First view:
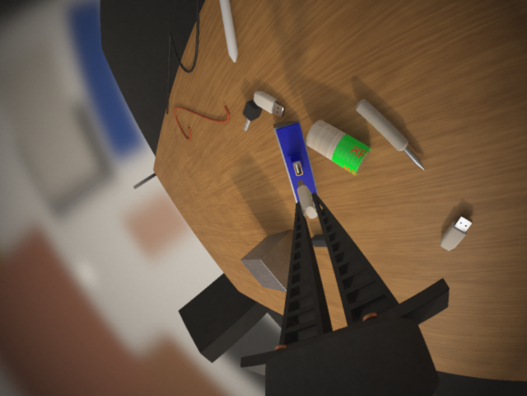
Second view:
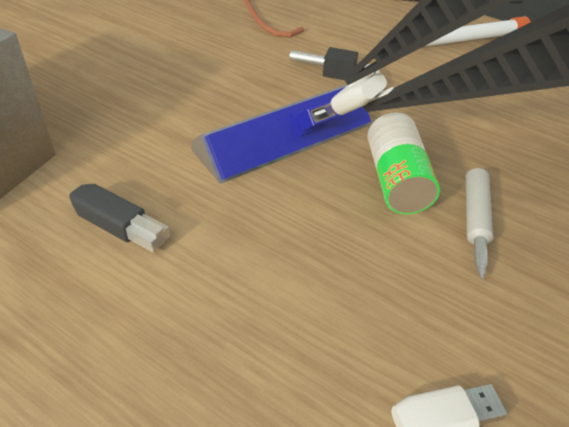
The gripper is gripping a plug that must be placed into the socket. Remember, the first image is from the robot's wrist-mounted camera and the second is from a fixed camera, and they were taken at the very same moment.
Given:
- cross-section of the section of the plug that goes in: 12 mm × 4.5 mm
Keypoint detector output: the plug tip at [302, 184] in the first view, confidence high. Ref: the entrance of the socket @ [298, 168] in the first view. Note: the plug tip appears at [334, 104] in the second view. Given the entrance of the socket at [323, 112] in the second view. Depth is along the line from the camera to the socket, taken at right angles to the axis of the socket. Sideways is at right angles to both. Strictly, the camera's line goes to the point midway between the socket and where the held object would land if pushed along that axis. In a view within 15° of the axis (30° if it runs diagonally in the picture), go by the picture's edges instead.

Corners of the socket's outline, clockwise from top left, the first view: [293, 163], [299, 162], [302, 173], [297, 175]
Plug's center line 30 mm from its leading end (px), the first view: [309, 205]
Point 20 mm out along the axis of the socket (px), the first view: [300, 178]
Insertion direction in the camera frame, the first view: [0.01, -0.48, 0.88]
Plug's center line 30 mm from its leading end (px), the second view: [364, 90]
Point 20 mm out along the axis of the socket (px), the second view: [343, 103]
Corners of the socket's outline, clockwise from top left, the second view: [311, 111], [331, 104], [335, 113], [315, 121]
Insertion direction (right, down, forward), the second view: [-0.42, 0.06, 0.90]
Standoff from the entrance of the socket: 21.7 mm
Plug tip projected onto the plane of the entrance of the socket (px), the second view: [313, 115]
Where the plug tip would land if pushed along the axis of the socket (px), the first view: [299, 174]
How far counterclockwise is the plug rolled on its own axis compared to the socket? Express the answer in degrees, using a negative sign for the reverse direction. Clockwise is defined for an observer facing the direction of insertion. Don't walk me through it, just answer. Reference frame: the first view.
18
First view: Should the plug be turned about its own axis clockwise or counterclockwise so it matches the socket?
Clockwise
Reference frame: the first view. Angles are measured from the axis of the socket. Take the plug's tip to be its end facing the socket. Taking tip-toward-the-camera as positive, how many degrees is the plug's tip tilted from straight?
6 degrees
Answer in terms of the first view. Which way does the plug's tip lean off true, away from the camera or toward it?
Toward
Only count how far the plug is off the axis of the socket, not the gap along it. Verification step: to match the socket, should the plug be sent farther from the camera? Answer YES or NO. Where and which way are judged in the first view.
NO
